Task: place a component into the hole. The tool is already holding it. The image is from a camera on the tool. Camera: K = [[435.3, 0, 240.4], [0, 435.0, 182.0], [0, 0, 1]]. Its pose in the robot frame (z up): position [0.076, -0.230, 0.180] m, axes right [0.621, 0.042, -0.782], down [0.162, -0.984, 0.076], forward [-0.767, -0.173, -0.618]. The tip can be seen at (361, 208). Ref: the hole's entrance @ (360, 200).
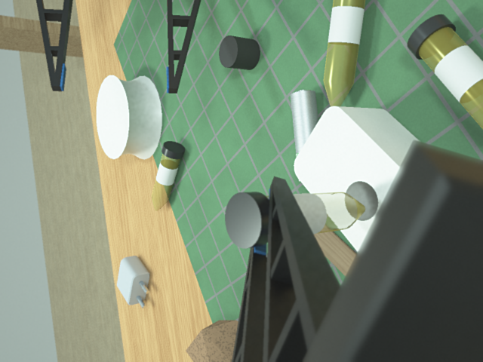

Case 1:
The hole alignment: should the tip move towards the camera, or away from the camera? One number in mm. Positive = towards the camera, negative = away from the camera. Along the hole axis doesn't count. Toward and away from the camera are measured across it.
-0.6
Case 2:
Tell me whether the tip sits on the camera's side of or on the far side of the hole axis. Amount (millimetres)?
0.6 mm to the camera's side
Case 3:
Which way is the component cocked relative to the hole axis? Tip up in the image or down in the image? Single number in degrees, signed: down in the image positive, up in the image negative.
+3
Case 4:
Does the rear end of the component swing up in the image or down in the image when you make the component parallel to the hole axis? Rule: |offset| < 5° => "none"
none
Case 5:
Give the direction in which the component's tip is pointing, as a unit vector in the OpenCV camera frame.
[0.77, -0.02, 0.64]
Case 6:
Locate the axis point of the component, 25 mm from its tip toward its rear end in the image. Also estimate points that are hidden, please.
(324, 212)
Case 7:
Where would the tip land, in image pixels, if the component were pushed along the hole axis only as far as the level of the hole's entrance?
(363, 208)
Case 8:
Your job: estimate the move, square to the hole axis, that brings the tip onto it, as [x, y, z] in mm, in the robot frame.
[-1.7, 3.0, 0.0]
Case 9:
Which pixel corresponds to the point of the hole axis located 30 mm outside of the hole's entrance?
(313, 208)
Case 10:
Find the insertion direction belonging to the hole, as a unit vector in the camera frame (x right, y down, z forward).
[0.78, -0.08, 0.62]
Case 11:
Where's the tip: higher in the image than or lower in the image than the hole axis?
lower
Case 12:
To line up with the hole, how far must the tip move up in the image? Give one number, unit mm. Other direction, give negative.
+3.4
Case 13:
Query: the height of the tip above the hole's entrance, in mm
1.3
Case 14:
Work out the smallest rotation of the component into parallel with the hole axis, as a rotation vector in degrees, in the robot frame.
[4, -1, 0]
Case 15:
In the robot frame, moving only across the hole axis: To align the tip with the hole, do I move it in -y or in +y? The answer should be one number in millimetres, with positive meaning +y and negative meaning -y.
+3.0
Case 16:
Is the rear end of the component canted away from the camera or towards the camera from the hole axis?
towards
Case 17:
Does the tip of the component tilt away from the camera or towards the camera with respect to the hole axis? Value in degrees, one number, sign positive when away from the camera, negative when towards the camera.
+2
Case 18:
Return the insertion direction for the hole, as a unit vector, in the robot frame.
[0.00, 0.00, -1.00]
